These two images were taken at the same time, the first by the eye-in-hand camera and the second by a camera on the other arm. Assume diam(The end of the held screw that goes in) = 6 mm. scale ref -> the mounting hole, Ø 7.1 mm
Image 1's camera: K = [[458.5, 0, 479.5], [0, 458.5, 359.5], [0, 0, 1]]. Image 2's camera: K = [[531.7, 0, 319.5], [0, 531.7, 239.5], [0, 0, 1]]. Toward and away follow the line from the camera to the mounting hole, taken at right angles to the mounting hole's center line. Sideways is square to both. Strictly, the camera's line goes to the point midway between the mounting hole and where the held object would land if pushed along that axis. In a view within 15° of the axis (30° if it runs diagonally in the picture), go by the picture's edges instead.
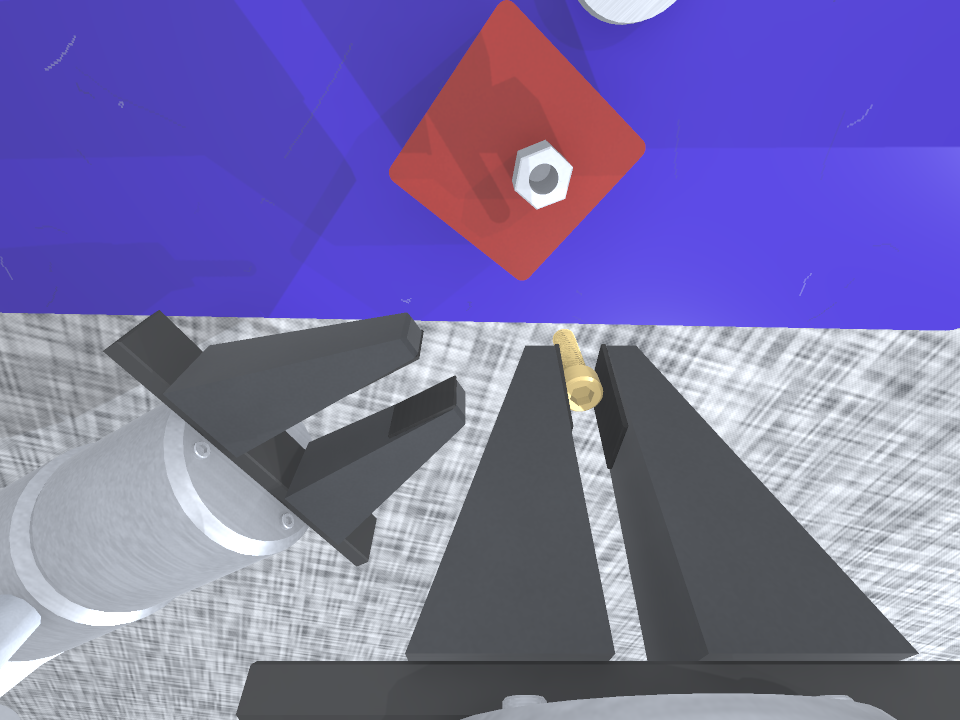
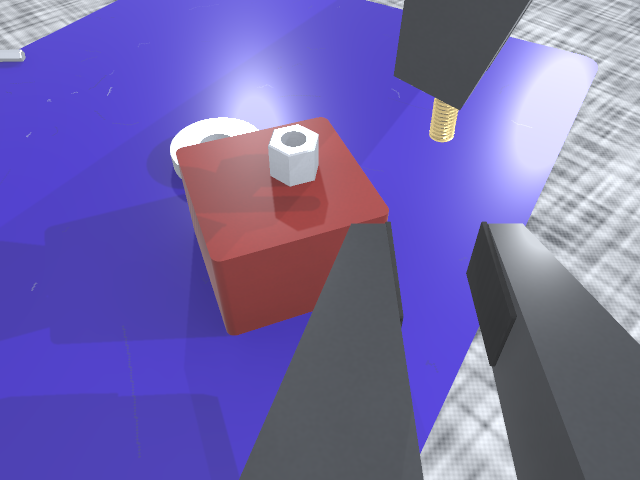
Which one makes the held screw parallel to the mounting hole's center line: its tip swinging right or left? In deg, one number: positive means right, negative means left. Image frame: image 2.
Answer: -2
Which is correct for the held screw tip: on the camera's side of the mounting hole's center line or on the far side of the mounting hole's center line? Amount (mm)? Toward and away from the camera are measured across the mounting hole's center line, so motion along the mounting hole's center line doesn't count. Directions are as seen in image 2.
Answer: Camera's side, 9 mm
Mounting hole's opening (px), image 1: (543, 179)
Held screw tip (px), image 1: (563, 338)
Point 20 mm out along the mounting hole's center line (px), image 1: (555, 200)
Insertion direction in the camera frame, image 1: [0.00, -0.54, 0.84]
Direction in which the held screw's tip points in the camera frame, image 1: [0.00, -0.51, 0.86]
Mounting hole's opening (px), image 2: (293, 138)
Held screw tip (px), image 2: (441, 135)
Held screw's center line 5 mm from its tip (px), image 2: (444, 117)
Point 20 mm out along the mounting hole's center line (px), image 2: (291, 71)
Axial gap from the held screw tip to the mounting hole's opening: 11 mm
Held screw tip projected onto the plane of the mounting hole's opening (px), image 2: (433, 169)
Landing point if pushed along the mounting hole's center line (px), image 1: (557, 319)
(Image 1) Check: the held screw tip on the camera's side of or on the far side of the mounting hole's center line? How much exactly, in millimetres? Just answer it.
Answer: Far side, 37 mm
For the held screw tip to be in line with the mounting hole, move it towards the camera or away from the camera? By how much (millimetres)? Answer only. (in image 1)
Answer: Towards, 37 mm
